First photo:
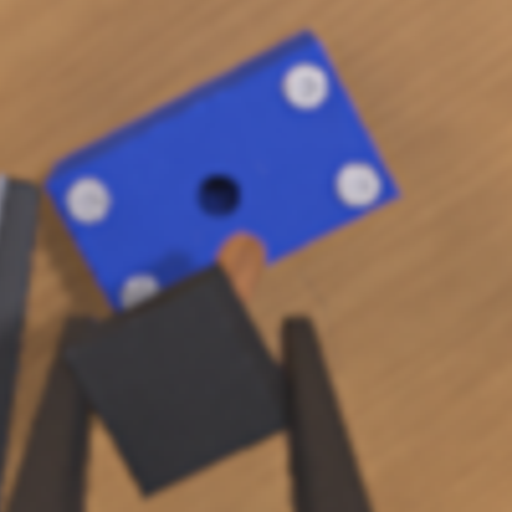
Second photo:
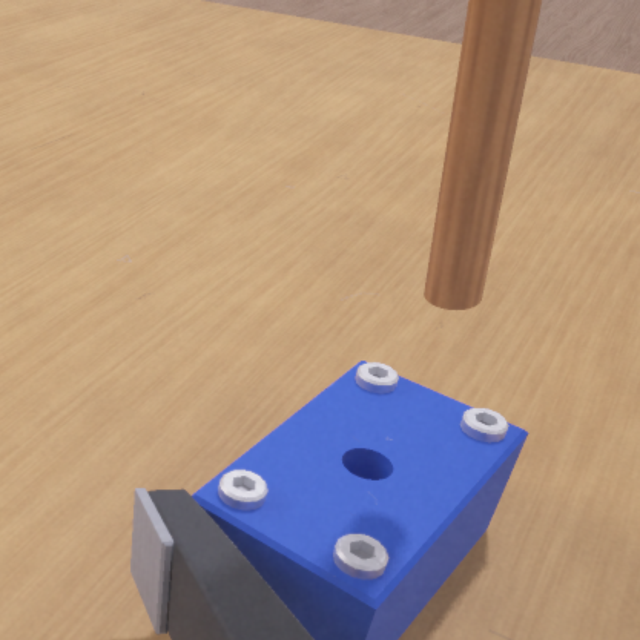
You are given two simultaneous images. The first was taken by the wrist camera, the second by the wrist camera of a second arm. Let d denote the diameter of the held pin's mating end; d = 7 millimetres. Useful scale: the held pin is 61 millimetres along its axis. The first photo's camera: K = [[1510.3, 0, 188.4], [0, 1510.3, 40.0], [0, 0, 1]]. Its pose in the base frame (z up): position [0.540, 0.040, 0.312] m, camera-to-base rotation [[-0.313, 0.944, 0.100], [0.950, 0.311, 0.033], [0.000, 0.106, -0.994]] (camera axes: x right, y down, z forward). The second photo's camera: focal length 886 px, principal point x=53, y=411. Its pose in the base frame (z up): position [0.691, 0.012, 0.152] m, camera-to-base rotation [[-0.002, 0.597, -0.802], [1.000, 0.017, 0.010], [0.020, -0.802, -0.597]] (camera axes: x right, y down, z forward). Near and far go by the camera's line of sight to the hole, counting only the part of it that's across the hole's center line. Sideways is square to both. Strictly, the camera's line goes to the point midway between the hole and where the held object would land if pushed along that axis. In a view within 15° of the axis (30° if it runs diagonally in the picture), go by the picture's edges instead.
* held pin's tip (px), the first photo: x=243, y=256
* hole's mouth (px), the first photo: x=219, y=195
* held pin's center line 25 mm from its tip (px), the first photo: x=220, y=303
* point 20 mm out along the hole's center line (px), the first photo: x=221, y=222
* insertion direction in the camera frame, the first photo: [0.00, -0.11, 0.99]
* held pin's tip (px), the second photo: x=452, y=295
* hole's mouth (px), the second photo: x=367, y=463
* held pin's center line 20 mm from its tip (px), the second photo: x=478, y=148
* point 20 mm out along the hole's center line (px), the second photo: x=400, y=352
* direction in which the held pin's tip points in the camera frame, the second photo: [0.13, 0.77, 0.63]
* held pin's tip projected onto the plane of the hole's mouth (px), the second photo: x=395, y=471
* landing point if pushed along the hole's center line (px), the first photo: x=236, y=211
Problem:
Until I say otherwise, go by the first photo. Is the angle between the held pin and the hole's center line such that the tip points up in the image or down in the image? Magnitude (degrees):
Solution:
0.3° down
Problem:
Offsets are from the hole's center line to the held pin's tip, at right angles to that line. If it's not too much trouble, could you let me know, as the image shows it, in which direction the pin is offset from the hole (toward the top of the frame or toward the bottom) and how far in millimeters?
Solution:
Toward the bottom of the frame, 2.8 mm
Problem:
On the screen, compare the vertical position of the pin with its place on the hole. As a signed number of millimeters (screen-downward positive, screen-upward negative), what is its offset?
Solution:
+2.8 mm
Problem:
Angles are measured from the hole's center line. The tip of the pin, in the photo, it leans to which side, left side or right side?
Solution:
right
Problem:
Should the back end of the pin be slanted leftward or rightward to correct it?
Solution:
It should be slanted rightward.
